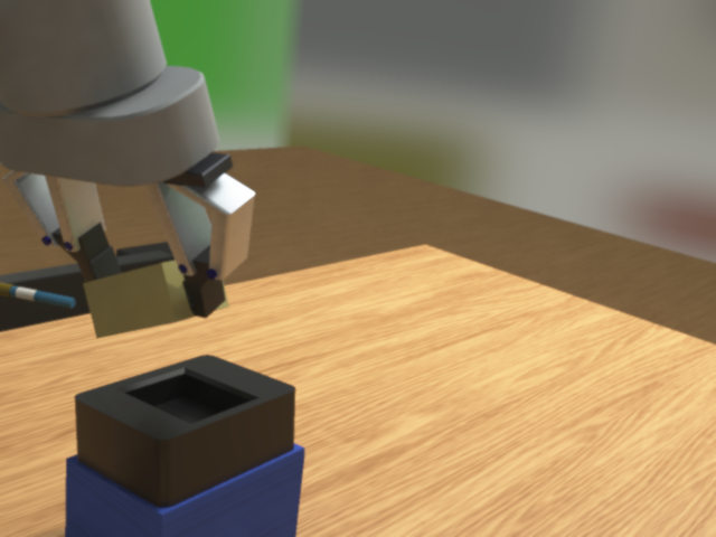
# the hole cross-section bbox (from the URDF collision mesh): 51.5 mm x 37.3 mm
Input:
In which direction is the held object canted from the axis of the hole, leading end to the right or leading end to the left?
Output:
right
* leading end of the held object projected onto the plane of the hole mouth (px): (164, 394)
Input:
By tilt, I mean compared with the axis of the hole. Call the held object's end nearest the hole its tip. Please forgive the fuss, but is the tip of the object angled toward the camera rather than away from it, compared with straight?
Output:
Yes
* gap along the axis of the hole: 35.9 mm
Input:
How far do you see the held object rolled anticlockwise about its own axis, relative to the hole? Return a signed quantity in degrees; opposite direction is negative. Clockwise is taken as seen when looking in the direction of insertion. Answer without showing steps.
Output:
+10
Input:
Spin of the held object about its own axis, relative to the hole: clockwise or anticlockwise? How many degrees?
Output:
anticlockwise, 10°
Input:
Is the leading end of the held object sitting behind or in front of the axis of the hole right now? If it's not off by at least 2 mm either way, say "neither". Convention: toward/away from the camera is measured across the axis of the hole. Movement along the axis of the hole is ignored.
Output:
neither
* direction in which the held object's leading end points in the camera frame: [0.23, 0.97, 0.03]
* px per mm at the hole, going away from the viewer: 0.8
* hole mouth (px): (187, 393)
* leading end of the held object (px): (163, 322)
